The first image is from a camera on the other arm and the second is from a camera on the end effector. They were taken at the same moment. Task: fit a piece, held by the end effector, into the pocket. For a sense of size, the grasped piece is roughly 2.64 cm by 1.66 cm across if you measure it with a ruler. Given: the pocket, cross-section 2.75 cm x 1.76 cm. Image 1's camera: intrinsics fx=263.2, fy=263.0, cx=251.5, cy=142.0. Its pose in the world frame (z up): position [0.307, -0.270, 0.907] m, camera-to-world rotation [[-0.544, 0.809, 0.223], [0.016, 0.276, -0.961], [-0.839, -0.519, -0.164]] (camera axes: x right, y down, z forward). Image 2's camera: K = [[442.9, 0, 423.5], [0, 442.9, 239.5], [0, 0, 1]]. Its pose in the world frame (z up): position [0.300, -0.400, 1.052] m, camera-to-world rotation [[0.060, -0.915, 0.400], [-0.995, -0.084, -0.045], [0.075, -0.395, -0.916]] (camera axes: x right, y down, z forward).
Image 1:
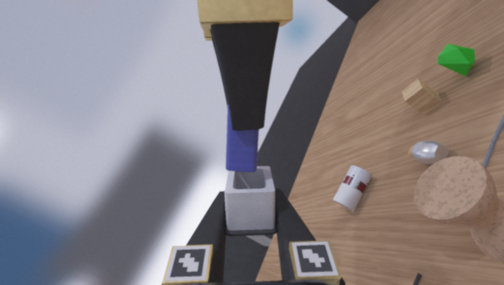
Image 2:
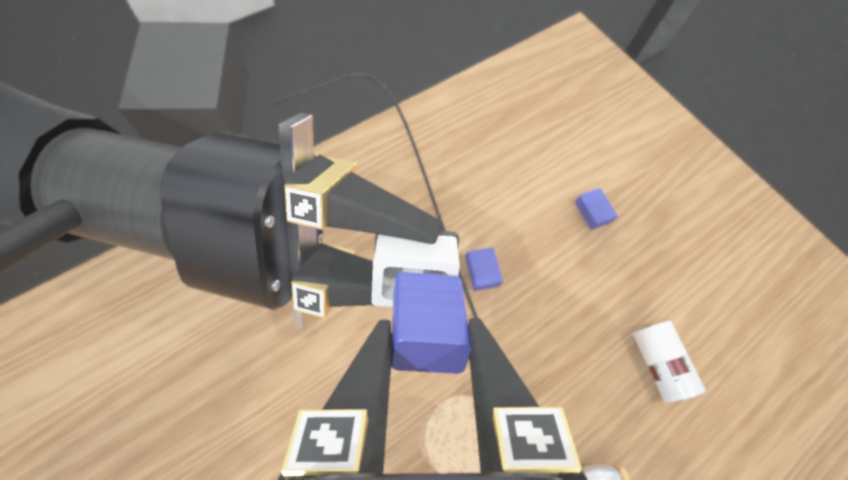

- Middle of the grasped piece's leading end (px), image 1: (242, 164)
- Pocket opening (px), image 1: (249, 178)
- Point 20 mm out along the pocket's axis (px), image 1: (248, 143)
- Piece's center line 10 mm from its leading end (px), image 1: (243, 147)
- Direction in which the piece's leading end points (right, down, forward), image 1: [-0.05, 0.97, 0.22]
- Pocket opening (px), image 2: (414, 285)
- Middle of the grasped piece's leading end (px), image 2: (426, 288)
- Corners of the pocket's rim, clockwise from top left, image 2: (382, 265), (449, 271), (444, 304), (380, 298)
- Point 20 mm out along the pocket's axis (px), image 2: (413, 317)
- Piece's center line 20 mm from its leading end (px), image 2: (429, 326)
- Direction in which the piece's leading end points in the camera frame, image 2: [-0.04, -0.60, 0.80]
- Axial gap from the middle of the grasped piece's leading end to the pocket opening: 6.6 mm
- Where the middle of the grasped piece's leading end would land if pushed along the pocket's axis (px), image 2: (426, 278)
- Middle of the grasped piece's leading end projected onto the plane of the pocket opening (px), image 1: (242, 174)
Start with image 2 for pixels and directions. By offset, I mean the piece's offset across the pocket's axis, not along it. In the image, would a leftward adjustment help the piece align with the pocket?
Yes
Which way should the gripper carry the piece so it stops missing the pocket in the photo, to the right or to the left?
It should carry it to the left.
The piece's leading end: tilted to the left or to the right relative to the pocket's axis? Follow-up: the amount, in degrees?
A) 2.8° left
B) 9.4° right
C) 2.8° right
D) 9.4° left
A
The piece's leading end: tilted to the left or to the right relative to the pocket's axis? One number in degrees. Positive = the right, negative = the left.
-2.8
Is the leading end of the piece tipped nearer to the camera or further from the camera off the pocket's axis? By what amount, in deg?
5.0° nearer
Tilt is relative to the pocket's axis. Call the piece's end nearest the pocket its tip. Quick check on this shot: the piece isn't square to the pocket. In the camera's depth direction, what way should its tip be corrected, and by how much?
Away from the camera, 5.0°
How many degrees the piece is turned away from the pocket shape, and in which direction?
2.5° clockwise
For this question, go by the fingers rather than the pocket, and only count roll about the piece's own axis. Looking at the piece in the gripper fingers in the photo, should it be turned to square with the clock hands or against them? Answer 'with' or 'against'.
against
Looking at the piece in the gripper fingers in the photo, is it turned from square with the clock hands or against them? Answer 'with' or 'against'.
with
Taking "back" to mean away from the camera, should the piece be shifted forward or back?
back
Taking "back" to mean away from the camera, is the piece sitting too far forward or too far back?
too far forward
